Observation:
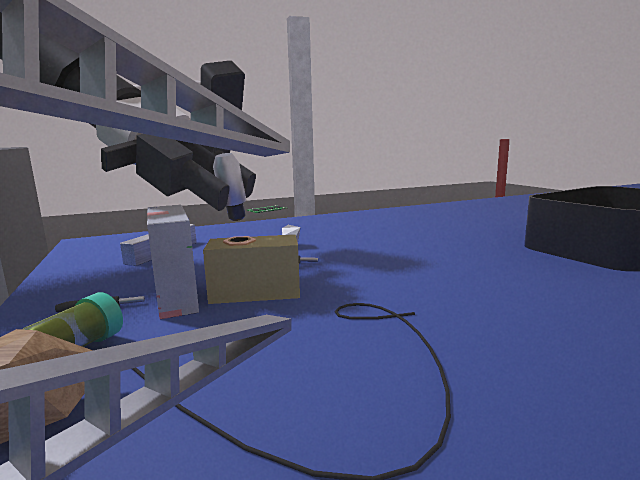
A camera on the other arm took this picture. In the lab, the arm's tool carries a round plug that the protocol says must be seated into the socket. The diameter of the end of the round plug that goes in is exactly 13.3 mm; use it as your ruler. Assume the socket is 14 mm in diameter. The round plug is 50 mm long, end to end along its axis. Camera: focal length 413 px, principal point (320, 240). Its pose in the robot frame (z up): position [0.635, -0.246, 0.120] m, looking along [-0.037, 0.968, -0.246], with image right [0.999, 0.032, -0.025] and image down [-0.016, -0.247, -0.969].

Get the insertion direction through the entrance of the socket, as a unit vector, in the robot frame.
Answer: [0.00, 0.00, -1.00]
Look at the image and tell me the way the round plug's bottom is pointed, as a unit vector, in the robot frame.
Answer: [0.09, 0.17, -0.98]
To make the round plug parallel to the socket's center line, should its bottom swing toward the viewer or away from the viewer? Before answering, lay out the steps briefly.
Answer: If it were straight, the round plug would be seen about 79° from end-on
It's seen about 71° from end-on
Its upper end leans 79 - 71 = 8° toward the viewer, so its bottom points away from the viewer
=> toward
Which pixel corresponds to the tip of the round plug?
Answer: (237, 218)
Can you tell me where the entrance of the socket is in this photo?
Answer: (239, 239)
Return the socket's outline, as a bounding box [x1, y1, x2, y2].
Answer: [230, 237, 248, 241]
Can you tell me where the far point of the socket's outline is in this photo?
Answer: (239, 237)
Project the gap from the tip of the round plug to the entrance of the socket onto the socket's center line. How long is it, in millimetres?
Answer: 14.8 mm
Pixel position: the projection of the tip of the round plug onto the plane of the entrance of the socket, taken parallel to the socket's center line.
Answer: (239, 237)
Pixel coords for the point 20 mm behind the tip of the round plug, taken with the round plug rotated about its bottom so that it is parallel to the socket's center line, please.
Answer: (235, 192)
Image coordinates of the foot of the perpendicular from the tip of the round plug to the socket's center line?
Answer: (238, 220)
